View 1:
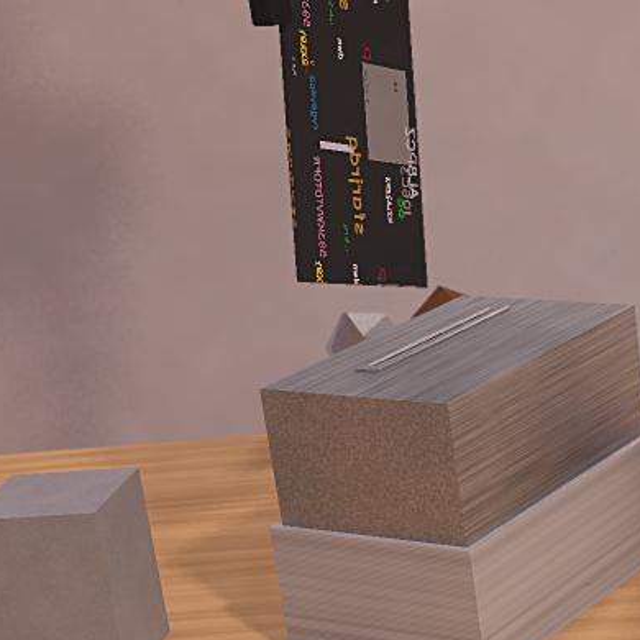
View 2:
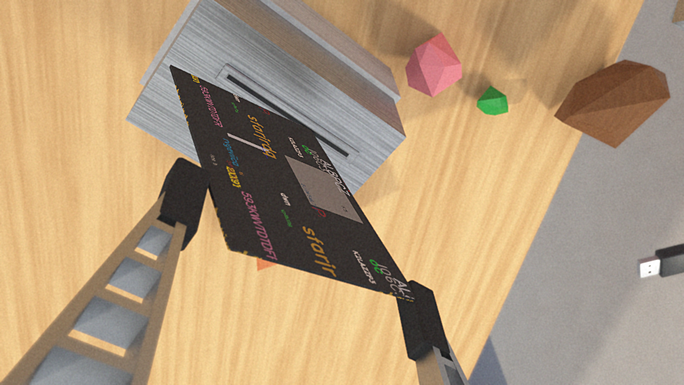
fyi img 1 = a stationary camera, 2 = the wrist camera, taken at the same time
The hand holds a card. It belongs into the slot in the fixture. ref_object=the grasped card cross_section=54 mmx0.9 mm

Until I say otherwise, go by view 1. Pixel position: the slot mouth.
(435, 334)
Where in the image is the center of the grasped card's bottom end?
(365, 285)
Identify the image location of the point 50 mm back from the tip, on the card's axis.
(351, 86)
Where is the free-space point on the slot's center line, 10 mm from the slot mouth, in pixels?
(430, 298)
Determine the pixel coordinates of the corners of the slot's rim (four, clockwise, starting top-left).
(371, 363), (489, 307), (494, 308), (377, 364)
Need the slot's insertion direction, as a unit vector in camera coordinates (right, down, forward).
[0.08, 0.94, 0.34]
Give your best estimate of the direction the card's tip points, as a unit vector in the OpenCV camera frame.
[0.06, 1.00, 0.04]
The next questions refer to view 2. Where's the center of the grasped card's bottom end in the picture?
(245, 100)
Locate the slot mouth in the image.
(290, 118)
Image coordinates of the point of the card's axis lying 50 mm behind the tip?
(289, 186)
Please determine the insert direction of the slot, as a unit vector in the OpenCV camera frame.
[-0.06, -0.54, 0.84]
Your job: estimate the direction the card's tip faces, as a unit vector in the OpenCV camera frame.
[-0.35, -0.57, 0.74]
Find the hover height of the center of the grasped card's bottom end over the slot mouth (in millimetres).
19 mm
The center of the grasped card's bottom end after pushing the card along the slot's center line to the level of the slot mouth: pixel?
(249, 79)
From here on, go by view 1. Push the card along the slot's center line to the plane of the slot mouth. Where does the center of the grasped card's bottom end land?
(376, 356)
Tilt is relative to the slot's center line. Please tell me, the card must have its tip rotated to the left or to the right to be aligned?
To the right.
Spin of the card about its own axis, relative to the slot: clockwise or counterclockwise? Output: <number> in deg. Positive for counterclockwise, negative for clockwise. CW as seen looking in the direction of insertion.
3
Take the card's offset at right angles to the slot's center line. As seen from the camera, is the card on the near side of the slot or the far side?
near
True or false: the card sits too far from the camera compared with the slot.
False
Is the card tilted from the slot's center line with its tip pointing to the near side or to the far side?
Near side
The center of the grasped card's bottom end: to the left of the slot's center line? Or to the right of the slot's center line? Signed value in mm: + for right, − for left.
-16
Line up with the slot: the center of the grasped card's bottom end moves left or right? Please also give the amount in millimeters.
Right, 16 mm
